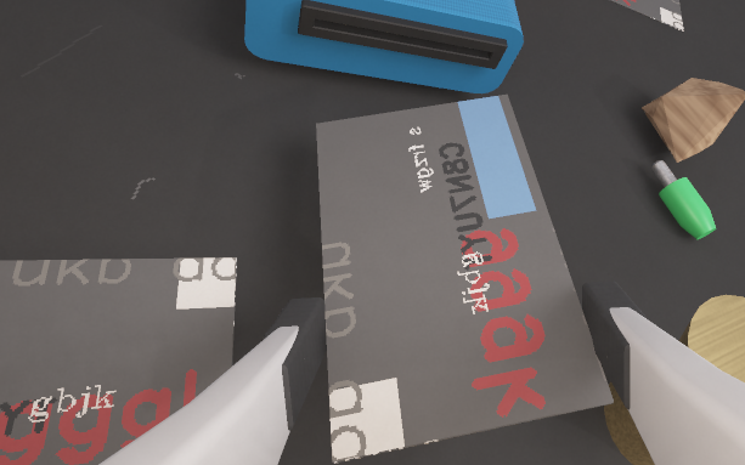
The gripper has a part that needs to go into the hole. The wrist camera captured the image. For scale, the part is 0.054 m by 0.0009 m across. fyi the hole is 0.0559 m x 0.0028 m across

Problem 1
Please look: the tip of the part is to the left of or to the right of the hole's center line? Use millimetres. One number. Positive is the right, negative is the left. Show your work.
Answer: Leading end at (413, 109), hole at (407, 40)
Gap along the axis ≈ 28.0 mm
Pushed straight in, it lands at (408, 40)
Its miss has a component of 1.1 px to the right
Scale that way ≈ 3.25 px/mm
Offset = 1.1 / 3.25 = 0.3 mm
Answer: 0.3
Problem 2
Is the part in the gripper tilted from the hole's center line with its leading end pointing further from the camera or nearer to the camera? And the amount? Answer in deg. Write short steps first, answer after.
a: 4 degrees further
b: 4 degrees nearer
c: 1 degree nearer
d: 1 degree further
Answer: Leading end at (413, 109)
50 mm back along its center line: (444, 265)
If it were straight, that would be at (426, 273)
The difference has a component of 5.7 px nearer to the camera
At about 1.84 px/mm, that's 5.7 / 1.84 = 3.1 mm
Its tail end leans asin(3.1 / 50) = 4° that way, so its leading end points further from the camera
Answer: a
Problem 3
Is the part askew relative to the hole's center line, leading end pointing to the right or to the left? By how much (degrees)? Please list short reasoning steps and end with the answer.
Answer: Leading end at (413, 109)
50 mm back along its center line: (444, 265)
If it were straight, that would be at (426, 273)
The difference has a component of 18.2 px to the right
At about 4.38 px/mm, that's 18.2 / 4.38 = 4.2 mm
Its tail end leans asin(4.2 / 50) = 5° that way, so its leading end points to the left
Answer: Left, 5 degrees
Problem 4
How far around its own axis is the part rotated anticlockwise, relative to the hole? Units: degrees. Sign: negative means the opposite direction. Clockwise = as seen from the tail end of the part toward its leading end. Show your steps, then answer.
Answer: Across its leading end, its midline runs from (321, 123) to (502, 95)
Matched to the hole, that would run from (320, 99) to (496, 117)
So it's rolled about 20° anticlockwise
Answer: 20
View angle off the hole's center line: 42 degrees
